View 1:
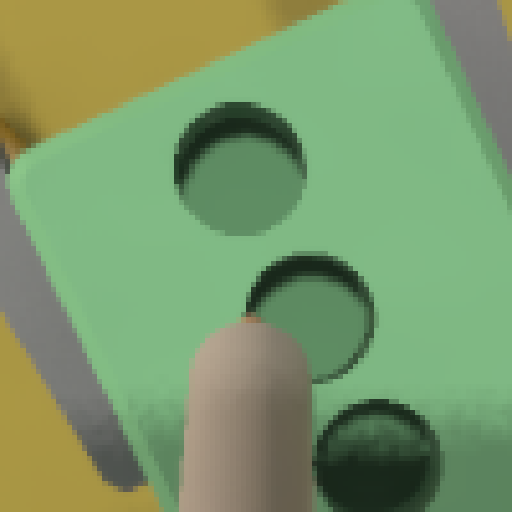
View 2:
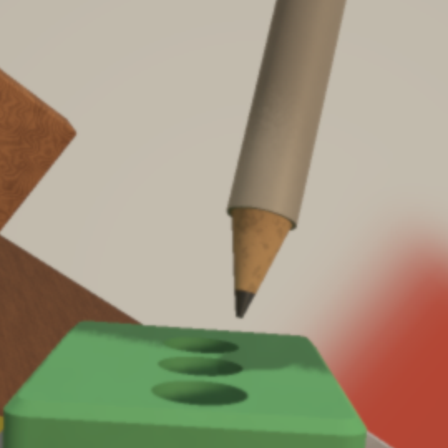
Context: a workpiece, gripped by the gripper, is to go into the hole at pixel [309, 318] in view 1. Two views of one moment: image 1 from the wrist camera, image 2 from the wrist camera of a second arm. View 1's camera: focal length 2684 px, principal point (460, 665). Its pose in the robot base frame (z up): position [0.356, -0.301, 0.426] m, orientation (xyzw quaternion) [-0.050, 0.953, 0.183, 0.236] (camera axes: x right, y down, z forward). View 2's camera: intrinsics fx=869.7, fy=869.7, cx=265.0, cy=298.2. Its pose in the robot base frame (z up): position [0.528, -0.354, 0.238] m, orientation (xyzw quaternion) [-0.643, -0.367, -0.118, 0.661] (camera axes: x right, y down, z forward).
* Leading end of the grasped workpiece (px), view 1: (252, 317)
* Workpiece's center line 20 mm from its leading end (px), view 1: (250, 401)
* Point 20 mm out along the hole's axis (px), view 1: (314, 319)
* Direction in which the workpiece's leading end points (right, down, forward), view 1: [-0.06, -0.47, 0.88]
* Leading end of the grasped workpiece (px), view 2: (239, 317)
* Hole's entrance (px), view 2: (200, 365)
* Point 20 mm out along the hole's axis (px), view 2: (210, 228)
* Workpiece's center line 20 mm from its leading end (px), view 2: (269, 185)
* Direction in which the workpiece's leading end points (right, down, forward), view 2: [-0.21, 0.96, -0.19]
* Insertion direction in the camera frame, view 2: [-0.08, 0.99, 0.14]
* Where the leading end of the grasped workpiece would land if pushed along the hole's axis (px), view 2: (234, 371)
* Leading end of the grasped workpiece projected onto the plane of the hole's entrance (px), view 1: (252, 317)
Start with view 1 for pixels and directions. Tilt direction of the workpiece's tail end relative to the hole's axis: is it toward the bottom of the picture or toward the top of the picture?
Down
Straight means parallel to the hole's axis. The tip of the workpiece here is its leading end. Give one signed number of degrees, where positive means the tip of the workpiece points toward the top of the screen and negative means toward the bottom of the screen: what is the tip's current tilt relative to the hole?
20.4
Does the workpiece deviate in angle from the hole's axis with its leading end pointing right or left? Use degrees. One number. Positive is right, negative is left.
0.8
